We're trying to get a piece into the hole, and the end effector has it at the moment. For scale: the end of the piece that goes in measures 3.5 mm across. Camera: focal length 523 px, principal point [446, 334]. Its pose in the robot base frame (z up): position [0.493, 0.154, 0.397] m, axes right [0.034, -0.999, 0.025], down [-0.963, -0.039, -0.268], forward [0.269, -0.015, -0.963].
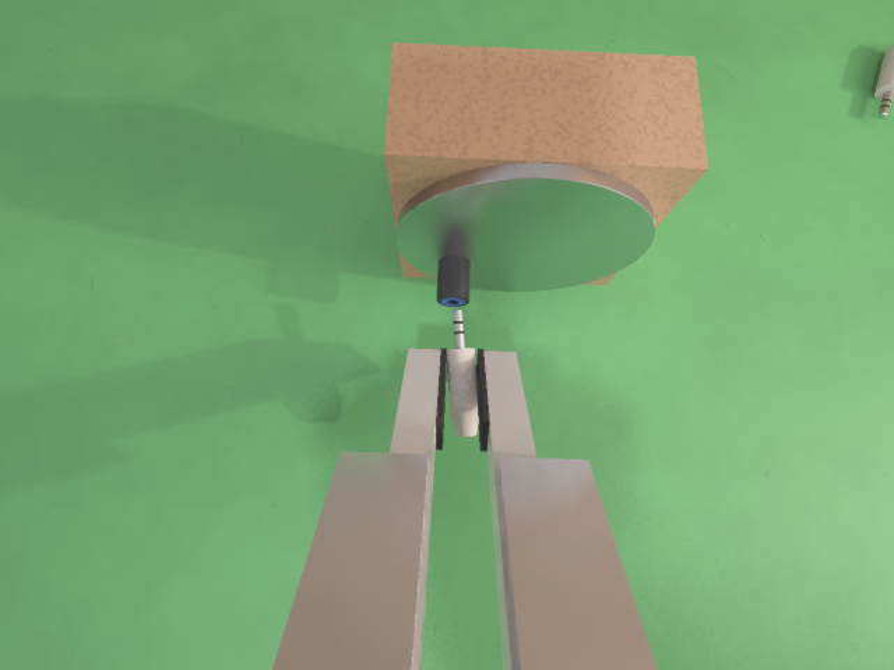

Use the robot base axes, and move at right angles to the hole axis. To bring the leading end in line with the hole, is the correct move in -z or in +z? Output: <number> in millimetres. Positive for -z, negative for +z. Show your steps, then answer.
Move right ≈ -1.5 mm, along [0.00, -1.00, 0.03]
Move away from the camera ≈ 3.4 mm, along [0.00, -0.03, -1.00]
z: -1.5 × 0.03 + 3.4 × -1.0 = -3.4 mm
Final answer: 3.4
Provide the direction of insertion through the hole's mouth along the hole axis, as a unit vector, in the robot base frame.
[1.00, 0.00, 0.00]
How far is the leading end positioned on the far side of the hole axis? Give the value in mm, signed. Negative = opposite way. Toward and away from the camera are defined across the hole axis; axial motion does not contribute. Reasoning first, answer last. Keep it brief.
Leading end at [457, 309], hole at [452, 302]
Gap along the axis ≈ 3.8 mm
Pushed straight in, it lands at [457, 298]
Its miss has a component of 3.3 px toward the camera
Scale that way ≈ 0.96 px/mm
Offset = 3.3 / 0.96 = 3.4 mm
Final answer: -3.4
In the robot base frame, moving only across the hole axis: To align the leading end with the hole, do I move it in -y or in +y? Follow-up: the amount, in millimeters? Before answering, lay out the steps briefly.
Move right ≈ -1.5 mm, along [0.00, -1.00, 0.03]
Move away from the camera ≈ 3.4 mm, along [0.00, -0.03, -1.00]
y: -1.5 × -1.0 + 3.4 × -0.03 = 1.4 mm
Final answer: +y, 1.4 mm
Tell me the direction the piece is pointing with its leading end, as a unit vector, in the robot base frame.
[0.98, 0.11, 0.14]
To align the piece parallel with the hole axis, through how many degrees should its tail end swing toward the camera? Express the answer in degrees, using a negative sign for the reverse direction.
8
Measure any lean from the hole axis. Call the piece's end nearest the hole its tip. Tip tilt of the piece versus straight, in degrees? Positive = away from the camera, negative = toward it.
-8°
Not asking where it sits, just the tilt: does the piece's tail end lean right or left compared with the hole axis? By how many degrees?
right, 6°
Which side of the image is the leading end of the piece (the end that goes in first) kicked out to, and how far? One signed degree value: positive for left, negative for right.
6°
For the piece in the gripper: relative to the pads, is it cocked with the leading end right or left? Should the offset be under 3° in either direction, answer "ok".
left
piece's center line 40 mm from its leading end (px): [466, 427]
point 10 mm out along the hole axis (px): [452, 329]
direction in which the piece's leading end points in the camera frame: [-0.07, -0.99, 0.13]
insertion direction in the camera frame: [0.03, -0.96, 0.27]
